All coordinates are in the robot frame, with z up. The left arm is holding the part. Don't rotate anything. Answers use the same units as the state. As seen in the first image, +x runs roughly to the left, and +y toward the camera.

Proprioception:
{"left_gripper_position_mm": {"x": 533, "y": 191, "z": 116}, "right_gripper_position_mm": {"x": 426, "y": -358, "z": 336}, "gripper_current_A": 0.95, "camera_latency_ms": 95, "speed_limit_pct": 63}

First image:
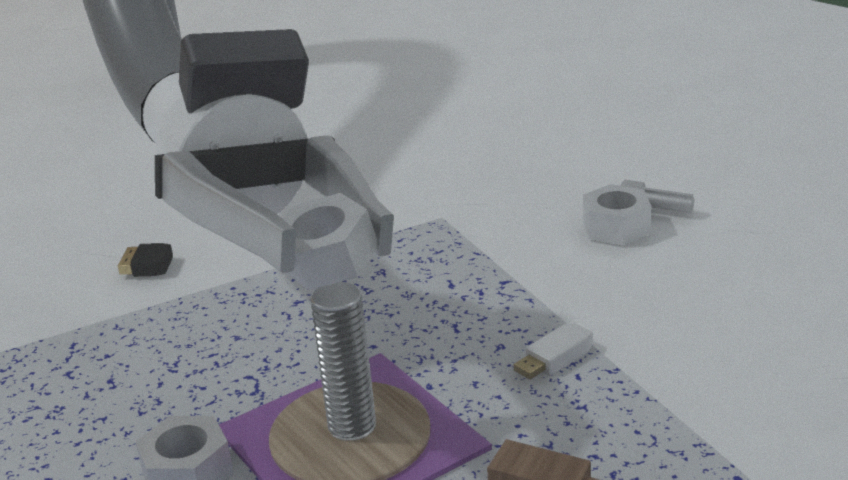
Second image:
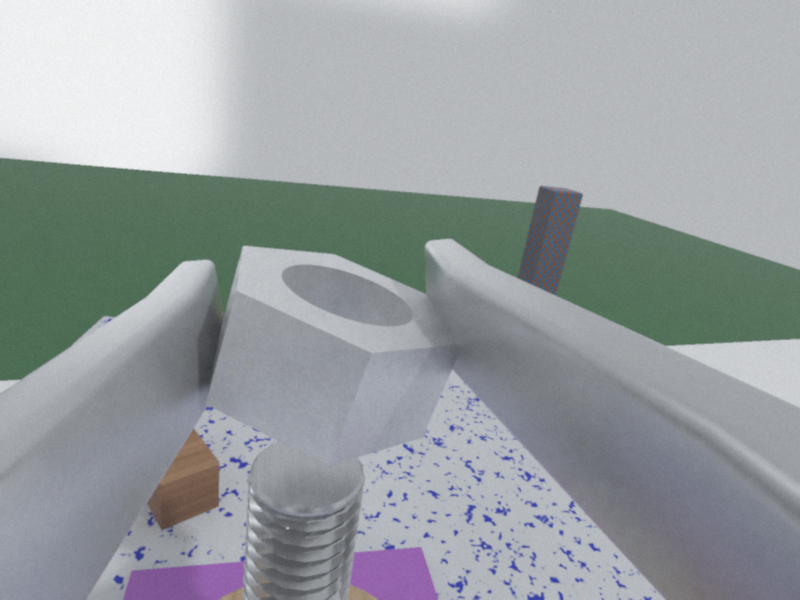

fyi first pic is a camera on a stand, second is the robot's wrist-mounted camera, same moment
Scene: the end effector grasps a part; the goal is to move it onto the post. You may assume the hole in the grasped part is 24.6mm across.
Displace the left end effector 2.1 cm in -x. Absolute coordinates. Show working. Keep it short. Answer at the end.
Now at {"x": 533, "y": 191, "z": 116}
Move by {"x": -21, "y": 0, "z": 0}
x: 533 - 21 = 512
y: 191 + 0 = 191
z: 116 + 0 = 116
Answer: {"x": 512, "y": 191, "z": 116}
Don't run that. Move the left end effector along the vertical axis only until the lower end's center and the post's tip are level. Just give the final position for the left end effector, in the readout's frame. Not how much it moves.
{"x": 533, "y": 191, "z": 97}
